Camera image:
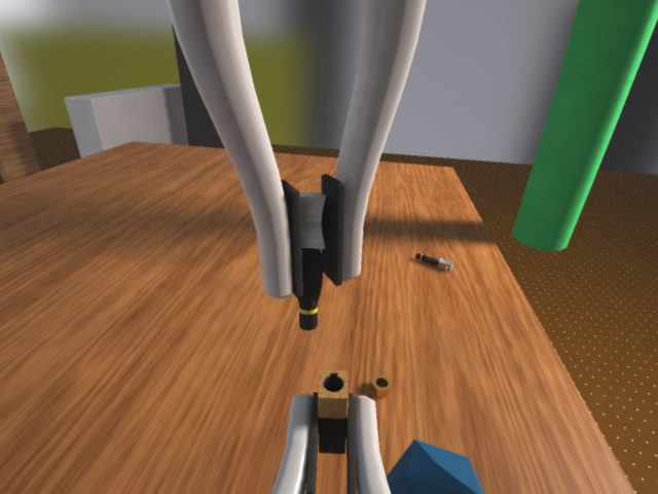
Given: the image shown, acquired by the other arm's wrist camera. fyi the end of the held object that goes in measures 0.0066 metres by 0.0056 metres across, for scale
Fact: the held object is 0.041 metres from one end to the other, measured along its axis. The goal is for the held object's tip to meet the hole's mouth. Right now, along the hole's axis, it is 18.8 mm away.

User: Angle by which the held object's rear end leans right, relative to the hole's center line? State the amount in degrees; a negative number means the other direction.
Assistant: 1
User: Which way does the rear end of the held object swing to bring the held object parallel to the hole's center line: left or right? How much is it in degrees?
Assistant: Left, 1°
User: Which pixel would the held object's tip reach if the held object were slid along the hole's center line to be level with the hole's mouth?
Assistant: (309, 369)
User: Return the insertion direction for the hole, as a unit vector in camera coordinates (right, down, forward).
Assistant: [0.00, 0.88, 0.48]
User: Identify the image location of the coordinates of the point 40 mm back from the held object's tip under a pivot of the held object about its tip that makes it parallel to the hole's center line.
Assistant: (305, 204)
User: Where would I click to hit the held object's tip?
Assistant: (308, 326)
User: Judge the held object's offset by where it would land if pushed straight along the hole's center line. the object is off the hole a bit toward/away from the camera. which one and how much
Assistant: away, 6 mm
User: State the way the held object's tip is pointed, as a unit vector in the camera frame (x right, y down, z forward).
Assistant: [-0.01, 0.96, 0.29]
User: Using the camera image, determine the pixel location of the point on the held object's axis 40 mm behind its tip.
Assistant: (308, 196)
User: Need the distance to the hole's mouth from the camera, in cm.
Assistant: 12.3 cm
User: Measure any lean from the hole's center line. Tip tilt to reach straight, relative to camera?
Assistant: 11° away from the camera.
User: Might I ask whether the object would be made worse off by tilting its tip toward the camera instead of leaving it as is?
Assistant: Yes
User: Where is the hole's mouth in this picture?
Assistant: (333, 383)
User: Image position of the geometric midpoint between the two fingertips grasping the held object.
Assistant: (312, 283)
